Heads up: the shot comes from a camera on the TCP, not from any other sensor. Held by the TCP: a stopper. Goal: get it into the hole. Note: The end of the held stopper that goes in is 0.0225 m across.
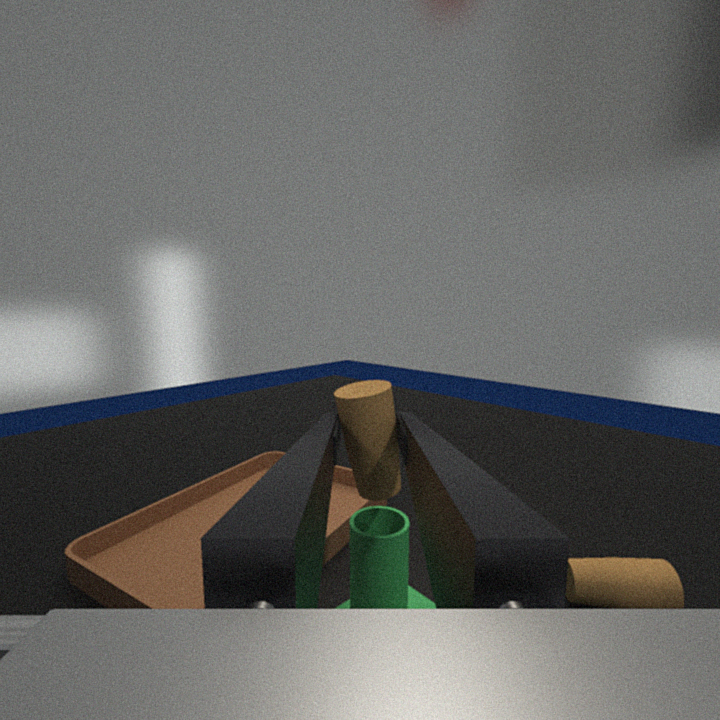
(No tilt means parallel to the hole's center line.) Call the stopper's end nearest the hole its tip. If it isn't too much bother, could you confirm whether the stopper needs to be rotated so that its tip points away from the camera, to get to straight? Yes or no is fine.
No
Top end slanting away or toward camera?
toward
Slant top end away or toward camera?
away
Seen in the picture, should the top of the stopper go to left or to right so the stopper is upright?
right
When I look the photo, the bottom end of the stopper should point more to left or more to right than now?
left
